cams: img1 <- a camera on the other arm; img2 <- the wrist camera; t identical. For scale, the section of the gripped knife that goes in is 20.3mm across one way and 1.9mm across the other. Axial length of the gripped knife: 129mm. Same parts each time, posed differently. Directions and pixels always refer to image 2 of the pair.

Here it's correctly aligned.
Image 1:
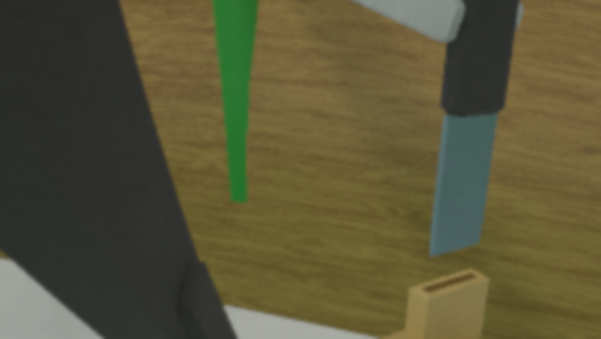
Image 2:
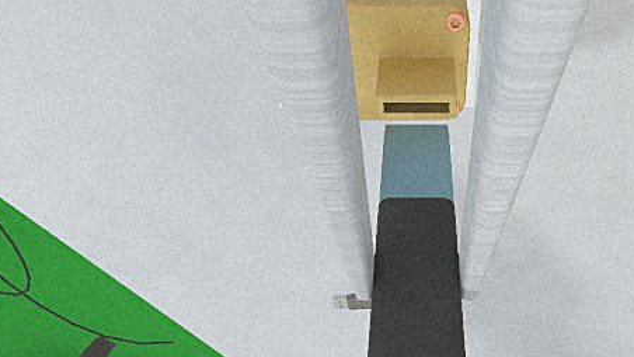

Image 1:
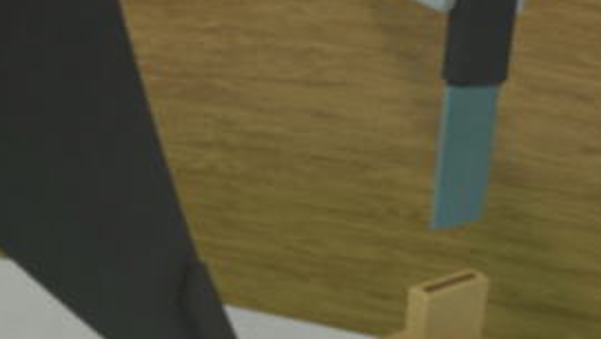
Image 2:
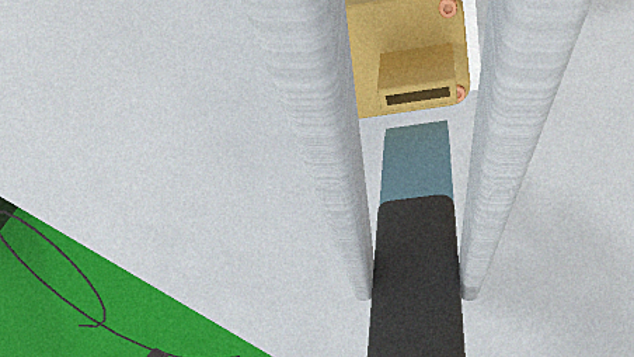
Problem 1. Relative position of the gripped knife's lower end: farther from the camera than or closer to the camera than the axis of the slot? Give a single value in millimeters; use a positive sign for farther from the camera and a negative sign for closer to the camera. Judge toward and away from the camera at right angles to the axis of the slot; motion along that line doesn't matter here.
-0.1
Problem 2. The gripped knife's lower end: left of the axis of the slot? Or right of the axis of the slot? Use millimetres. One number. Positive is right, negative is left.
-0.4
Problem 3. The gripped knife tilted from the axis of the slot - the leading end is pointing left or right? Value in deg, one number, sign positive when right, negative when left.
0.0
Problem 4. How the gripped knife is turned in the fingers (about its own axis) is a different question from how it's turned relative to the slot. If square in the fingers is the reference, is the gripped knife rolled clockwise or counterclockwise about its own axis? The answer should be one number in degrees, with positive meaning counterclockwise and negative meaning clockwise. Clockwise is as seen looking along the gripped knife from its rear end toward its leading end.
8.8
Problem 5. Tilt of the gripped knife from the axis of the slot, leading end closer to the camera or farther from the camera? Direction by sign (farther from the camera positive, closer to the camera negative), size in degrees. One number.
-0.1

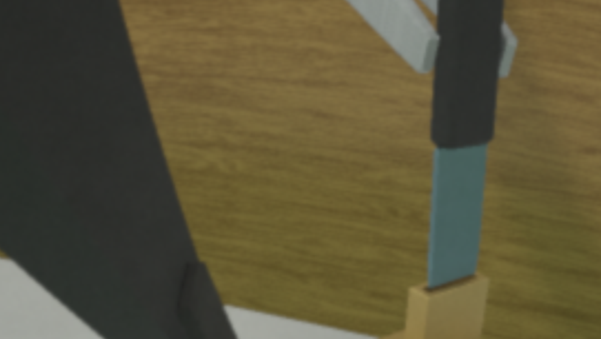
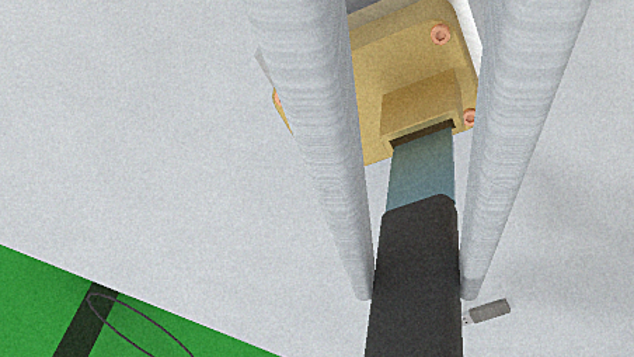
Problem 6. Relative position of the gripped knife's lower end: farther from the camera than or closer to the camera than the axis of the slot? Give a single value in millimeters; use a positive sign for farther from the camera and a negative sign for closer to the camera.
0.7
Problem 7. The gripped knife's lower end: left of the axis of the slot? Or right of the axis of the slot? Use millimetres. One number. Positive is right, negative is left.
0.2
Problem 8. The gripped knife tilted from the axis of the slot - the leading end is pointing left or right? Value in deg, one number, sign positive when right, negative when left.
1.5
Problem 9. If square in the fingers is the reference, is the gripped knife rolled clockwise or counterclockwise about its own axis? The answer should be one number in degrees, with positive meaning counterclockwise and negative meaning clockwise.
22.3
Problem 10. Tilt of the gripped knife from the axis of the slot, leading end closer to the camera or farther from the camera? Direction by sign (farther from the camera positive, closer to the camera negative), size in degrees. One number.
3.6

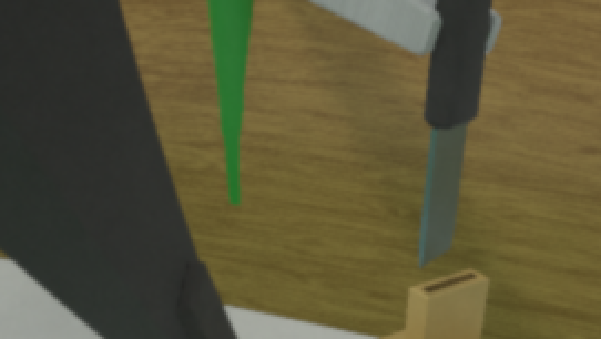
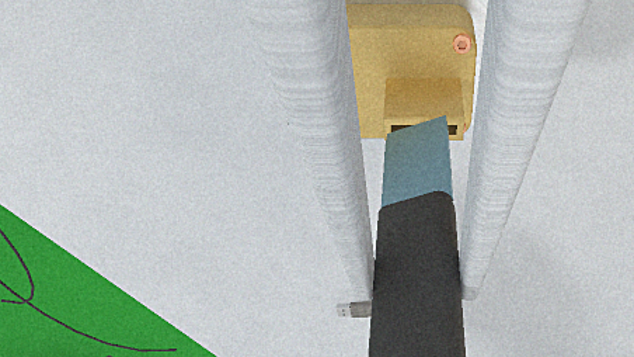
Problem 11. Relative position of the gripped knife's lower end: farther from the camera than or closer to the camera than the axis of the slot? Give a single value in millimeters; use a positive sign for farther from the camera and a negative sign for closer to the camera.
-5.6
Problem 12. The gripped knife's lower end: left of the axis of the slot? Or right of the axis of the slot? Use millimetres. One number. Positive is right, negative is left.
-2.4
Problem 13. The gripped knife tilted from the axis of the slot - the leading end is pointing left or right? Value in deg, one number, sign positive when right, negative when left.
0.0
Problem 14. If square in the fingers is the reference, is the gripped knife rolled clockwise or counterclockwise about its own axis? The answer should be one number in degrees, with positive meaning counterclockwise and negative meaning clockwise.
19.3
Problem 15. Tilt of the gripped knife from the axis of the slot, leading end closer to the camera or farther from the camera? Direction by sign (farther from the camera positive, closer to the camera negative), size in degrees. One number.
0.0
